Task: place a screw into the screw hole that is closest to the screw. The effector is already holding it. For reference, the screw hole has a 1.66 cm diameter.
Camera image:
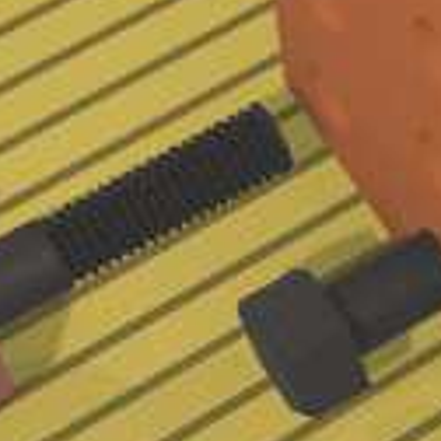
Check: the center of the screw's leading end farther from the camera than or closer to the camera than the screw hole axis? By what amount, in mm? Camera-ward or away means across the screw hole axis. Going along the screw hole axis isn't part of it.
Hard to tell from this view: probably between 13.0 mm closer and 1.0 mm farther. A closer look or another angle would help.
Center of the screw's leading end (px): (274, 135)
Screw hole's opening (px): (330, 102)
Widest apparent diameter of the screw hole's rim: 83 px
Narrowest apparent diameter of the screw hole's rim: 18 px
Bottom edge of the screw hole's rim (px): (350, 138)
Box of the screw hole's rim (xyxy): [309, 65, 351, 138]
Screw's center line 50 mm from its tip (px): (46, 257)
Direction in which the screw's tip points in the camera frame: [0.83, -0.47, 0.30]
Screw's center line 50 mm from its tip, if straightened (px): (46, 257)
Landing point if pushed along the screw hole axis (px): (332, 104)
